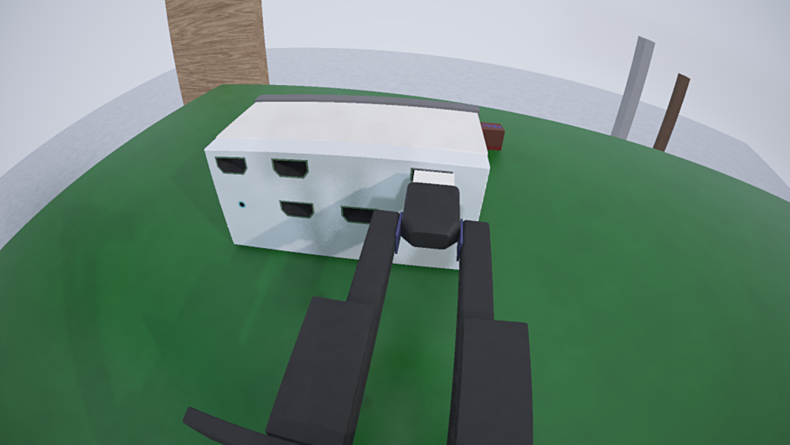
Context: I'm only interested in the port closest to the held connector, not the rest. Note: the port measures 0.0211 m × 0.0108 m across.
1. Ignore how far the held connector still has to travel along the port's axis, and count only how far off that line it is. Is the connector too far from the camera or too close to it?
Too close to the camera, by 4 mm.

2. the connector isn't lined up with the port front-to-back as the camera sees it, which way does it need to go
back, away from the camera

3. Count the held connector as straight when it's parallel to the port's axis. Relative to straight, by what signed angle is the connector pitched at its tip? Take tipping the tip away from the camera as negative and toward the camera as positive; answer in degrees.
+3.0°

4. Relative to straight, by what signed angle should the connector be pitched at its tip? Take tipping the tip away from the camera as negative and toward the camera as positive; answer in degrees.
-3.0°

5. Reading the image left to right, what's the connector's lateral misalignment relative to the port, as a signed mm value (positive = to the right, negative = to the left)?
+2 mm

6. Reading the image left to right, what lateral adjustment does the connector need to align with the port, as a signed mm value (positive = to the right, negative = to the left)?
-2 mm
